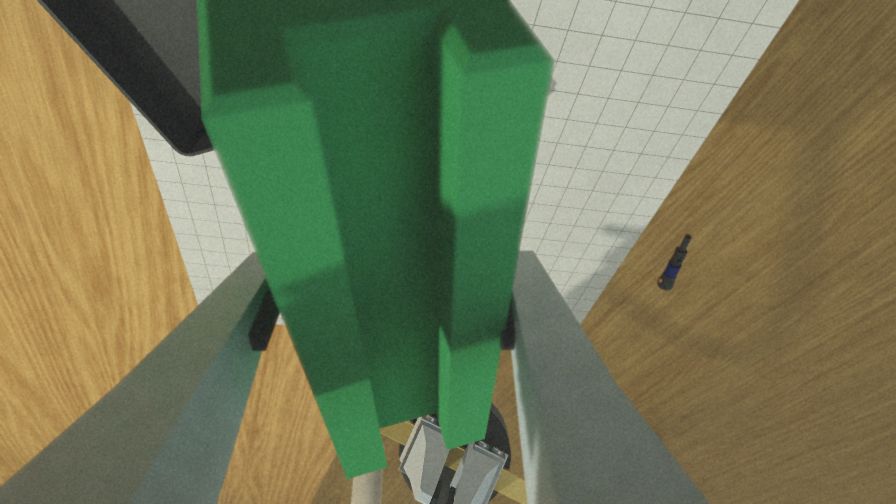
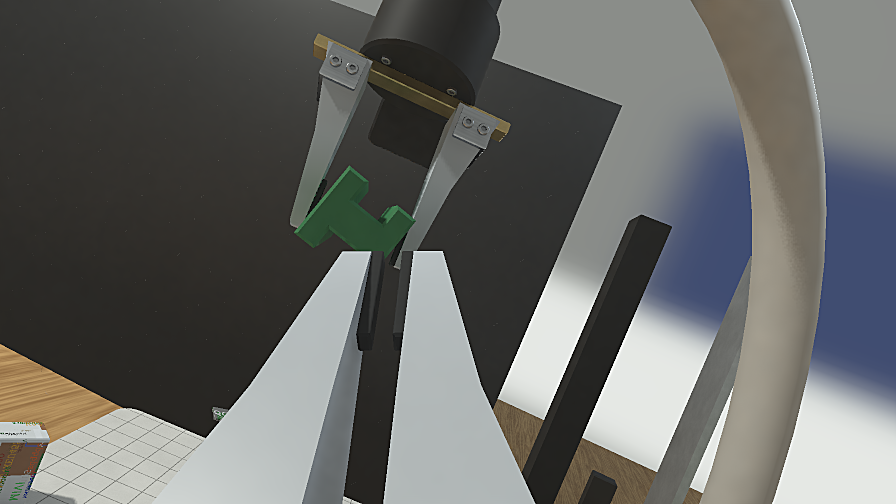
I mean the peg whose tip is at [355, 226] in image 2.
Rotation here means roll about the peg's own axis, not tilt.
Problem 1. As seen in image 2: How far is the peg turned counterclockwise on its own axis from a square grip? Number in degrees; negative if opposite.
-16.6
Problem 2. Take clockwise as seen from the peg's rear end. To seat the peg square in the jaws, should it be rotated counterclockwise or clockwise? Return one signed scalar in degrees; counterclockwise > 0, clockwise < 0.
-16.6
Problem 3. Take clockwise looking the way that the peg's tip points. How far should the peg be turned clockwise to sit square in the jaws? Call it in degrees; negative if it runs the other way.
16.6
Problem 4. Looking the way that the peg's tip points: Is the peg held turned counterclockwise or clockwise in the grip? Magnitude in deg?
counterclockwise, 16.6 degrees
